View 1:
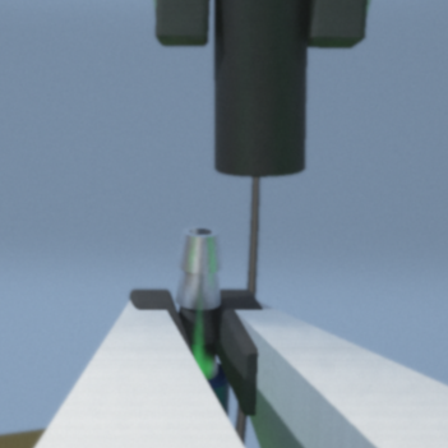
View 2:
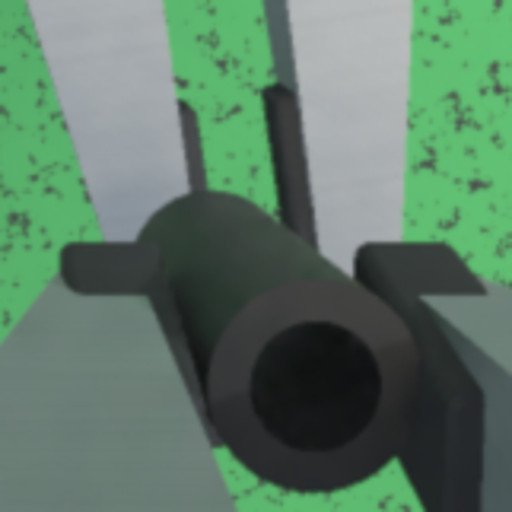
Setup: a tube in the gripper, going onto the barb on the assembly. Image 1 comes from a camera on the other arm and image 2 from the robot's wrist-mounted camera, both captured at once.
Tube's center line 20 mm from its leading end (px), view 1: (260, 28)
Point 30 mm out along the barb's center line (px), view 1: (208, 40)
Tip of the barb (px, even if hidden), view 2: (290, 357)
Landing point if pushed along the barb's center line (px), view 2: (194, 254)

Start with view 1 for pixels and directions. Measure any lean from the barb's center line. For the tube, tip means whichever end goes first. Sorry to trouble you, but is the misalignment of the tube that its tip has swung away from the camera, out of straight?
No

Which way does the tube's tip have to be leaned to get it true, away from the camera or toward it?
Away
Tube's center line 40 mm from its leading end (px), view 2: (311, 381)
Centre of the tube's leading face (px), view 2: (209, 270)

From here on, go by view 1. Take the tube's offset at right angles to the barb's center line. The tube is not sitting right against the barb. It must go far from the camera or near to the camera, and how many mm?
Far from the camera, by 9 mm.

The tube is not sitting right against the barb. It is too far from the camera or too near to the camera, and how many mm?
Too near to the camera, by 9 mm.
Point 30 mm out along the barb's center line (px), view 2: (351, 420)
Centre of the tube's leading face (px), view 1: (259, 170)
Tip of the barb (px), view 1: (200, 231)
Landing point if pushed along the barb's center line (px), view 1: (254, 251)
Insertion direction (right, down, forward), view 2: [0.01, 0.02, 1.00]
